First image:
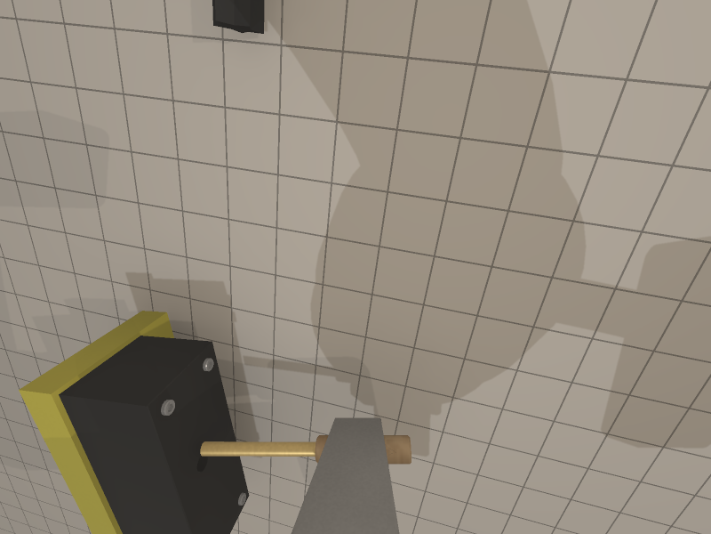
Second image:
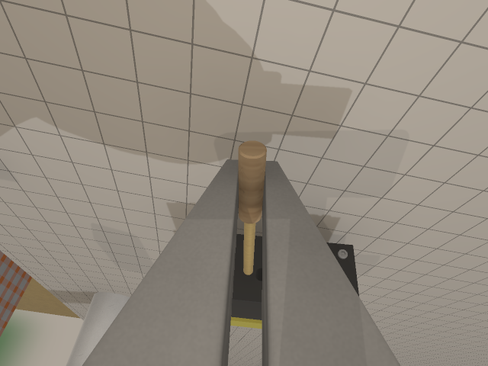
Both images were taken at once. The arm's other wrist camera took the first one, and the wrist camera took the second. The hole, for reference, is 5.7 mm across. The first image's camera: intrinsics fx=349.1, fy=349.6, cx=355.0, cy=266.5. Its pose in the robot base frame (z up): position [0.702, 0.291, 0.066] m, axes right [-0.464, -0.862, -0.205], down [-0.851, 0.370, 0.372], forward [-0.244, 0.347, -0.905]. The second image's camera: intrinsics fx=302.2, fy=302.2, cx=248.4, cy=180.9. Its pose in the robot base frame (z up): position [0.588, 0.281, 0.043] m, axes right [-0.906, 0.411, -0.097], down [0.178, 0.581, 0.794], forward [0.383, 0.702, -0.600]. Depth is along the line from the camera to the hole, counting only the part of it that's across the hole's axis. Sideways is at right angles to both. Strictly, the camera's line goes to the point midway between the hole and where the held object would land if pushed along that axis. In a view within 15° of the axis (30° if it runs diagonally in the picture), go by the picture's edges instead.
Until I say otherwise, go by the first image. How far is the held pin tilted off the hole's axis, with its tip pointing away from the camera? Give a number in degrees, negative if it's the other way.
-5

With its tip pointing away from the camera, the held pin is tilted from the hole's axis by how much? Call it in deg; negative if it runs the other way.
-5

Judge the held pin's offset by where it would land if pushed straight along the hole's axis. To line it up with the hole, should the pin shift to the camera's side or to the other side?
the other side

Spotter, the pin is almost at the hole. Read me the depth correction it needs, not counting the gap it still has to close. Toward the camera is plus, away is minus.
-4.4 mm
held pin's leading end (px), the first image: [203, 448]
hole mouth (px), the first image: [202, 462]
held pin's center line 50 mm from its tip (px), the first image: [355, 449]
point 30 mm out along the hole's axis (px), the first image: [286, 476]
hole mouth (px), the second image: [261, 274]
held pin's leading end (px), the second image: [248, 270]
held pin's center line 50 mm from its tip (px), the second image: [251, 191]
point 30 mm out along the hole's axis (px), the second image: [265, 244]
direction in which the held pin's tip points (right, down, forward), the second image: [-0.02, 0.71, 0.70]
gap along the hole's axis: 1.4 mm
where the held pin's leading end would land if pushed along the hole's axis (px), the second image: [248, 271]
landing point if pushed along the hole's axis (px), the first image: [199, 448]
